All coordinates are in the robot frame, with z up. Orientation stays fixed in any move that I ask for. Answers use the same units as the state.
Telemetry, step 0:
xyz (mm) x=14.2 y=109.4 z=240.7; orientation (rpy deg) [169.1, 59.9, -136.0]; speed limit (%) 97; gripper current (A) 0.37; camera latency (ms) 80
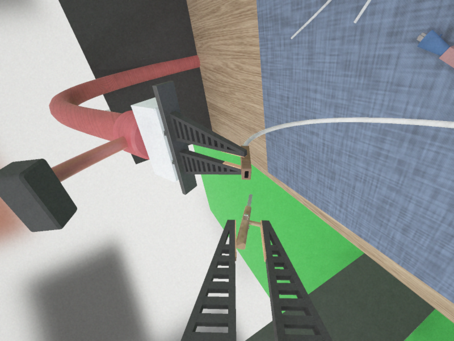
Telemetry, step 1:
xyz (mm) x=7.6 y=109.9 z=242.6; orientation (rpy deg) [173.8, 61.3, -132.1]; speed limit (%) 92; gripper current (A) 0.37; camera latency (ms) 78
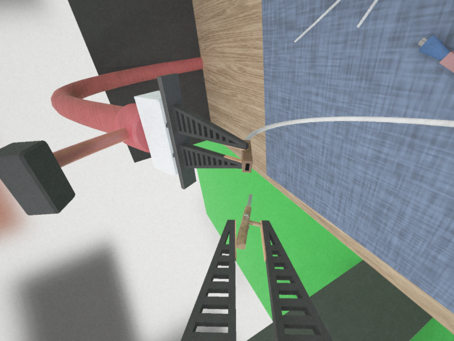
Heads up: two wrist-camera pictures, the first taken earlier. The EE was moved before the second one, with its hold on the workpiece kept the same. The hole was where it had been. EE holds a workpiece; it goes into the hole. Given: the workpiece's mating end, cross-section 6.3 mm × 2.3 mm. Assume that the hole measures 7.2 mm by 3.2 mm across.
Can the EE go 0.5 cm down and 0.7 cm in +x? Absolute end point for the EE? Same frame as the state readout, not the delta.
x=14.6 y=109.9 z=237.6

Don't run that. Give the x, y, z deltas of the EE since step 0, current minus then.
x=-6.6 y=0.5 z=1.9

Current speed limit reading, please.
92%
